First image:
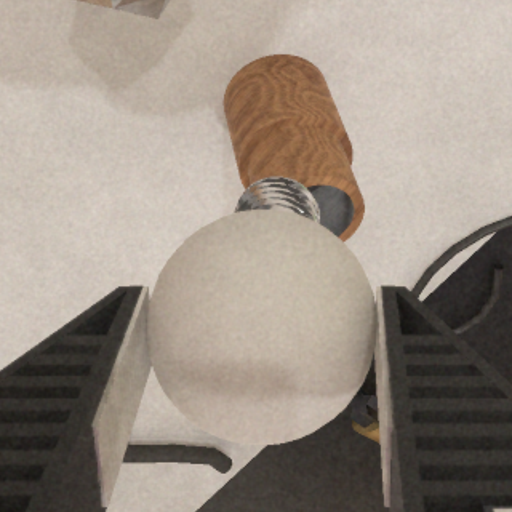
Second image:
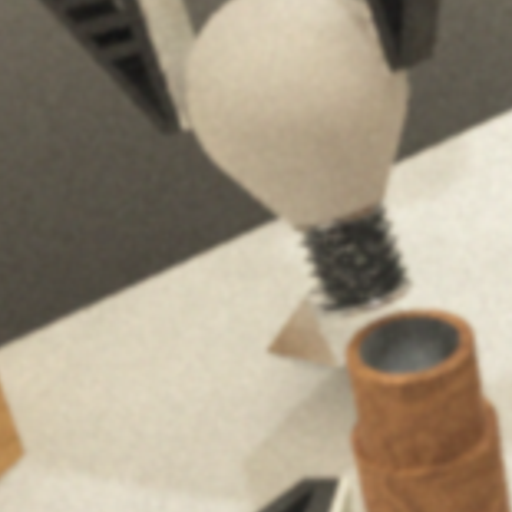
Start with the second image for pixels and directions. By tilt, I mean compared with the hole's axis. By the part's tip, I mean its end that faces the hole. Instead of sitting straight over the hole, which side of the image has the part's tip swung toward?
Right
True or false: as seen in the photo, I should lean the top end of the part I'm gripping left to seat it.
False
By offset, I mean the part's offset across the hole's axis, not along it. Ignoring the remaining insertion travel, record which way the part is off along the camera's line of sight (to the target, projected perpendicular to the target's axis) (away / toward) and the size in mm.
Away, 9.2 mm
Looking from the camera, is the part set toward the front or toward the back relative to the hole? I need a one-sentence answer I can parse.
It is set toward the back.
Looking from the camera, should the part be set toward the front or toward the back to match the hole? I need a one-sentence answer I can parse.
It should be set toward the front.
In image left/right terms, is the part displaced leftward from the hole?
Yes
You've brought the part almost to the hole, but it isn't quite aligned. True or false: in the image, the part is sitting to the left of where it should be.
True
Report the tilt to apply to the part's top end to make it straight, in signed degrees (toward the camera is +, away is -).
+19°
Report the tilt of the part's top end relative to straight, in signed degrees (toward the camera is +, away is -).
-19°
